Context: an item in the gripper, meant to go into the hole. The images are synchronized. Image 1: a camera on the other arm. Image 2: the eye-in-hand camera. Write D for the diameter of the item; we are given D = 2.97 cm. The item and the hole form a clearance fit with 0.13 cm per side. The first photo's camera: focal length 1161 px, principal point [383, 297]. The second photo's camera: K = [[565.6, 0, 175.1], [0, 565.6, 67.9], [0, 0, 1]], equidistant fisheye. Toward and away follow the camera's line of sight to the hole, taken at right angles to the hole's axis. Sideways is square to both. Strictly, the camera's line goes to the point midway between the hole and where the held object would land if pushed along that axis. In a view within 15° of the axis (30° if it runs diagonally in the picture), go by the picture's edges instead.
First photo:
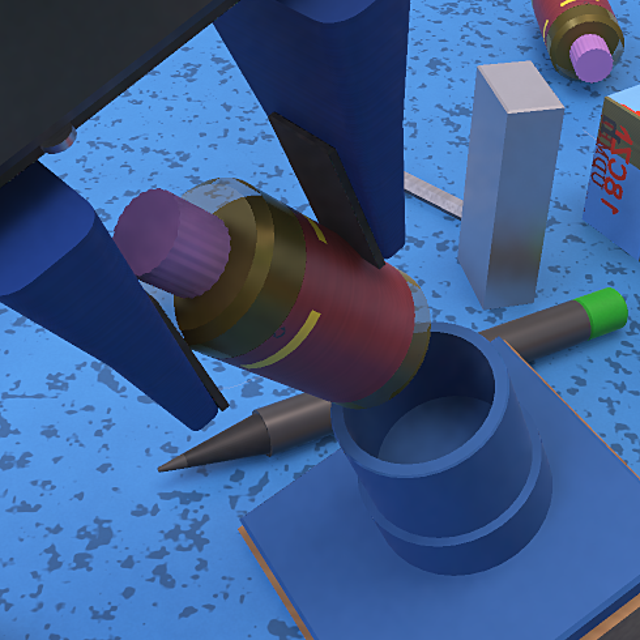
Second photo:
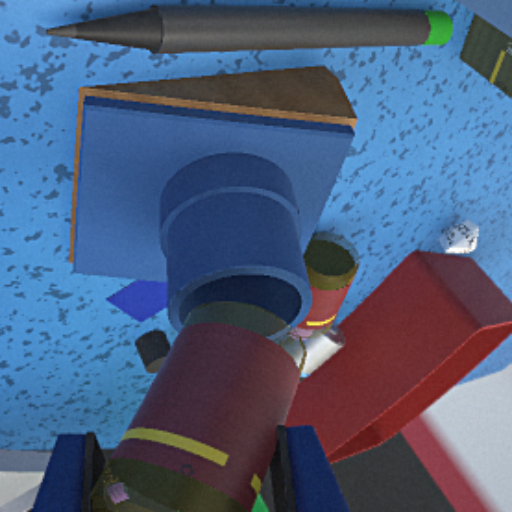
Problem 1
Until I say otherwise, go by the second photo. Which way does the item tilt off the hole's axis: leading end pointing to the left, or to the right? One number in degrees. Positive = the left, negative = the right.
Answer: -24
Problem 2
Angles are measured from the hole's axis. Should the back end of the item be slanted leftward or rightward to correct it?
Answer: It should be slanted rightward.
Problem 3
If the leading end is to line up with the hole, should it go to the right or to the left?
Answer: Left
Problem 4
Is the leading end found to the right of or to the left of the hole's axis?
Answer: Right
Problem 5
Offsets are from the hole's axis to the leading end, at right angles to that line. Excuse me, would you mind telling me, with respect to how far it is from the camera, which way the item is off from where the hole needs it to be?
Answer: Too near the camera
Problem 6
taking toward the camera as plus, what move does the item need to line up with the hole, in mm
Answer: -8.5 mm
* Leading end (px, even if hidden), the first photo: [373, 339]
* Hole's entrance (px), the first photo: [417, 395]
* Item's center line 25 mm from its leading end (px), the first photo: [298, 303]
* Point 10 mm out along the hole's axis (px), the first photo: [405, 368]
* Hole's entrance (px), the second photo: [240, 311]
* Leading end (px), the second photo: [247, 335]
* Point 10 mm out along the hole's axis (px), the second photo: [244, 343]
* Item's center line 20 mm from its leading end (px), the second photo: [217, 405]
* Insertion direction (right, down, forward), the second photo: [-0.02, -0.51, 0.86]
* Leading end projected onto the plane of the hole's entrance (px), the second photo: [242, 292]
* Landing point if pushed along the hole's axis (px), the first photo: [390, 375]
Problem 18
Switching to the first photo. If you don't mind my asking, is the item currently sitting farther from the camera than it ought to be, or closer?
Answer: farther
